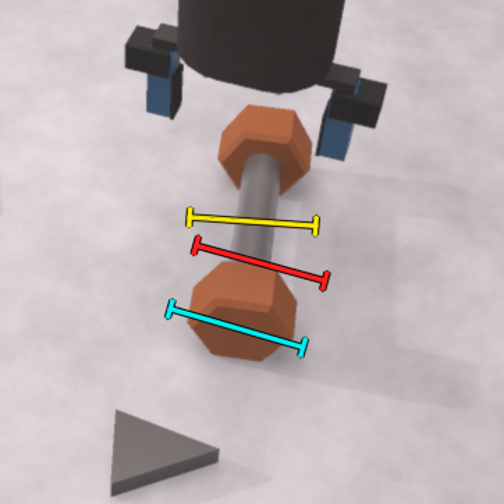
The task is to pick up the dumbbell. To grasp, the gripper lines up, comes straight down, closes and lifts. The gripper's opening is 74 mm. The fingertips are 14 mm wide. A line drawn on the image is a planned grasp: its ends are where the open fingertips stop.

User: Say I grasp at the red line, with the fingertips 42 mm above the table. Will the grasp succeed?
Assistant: No.
